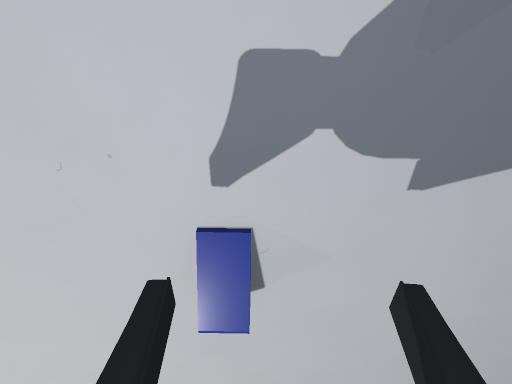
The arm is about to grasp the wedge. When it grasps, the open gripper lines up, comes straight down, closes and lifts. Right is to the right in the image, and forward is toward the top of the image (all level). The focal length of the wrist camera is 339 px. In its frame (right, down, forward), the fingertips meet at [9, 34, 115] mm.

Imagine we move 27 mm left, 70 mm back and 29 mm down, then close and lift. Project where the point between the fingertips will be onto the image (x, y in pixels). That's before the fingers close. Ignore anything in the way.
[223, 327]

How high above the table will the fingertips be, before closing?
23 mm

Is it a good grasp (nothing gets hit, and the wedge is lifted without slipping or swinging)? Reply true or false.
true
